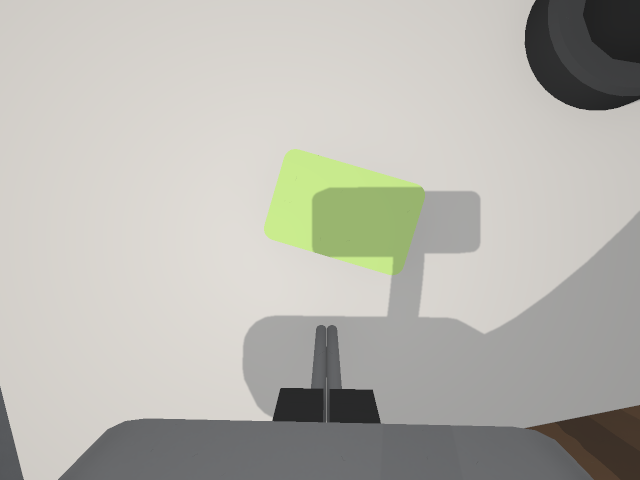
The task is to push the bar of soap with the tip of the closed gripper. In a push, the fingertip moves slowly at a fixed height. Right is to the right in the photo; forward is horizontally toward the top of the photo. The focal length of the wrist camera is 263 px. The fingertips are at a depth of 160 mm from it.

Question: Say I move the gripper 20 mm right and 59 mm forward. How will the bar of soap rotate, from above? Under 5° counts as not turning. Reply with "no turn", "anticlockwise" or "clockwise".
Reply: anticlockwise
